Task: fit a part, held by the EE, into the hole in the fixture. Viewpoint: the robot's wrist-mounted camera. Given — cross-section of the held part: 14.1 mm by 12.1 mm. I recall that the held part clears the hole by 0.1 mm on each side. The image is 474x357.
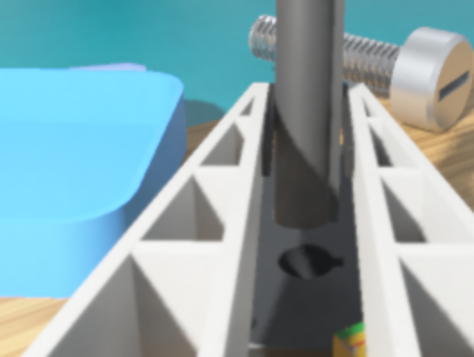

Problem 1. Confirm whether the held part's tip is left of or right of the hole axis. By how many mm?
Left, 1.2 mm
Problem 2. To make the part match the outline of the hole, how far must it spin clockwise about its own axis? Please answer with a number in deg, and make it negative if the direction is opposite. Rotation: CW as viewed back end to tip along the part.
2.4
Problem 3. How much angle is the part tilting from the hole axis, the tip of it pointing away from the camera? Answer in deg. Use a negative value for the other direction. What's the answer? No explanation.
-11.4
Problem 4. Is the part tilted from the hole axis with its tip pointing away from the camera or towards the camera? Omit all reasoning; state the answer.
Towards
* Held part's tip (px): x=301, y=218
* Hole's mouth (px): x=306, y=260
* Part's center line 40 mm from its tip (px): x=304, y=36
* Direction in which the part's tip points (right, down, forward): [-0.02, 0.97, 0.23]
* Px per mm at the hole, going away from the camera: 2.7
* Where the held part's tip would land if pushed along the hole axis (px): x=301, y=257
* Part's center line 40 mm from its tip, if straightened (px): x=301, y=46
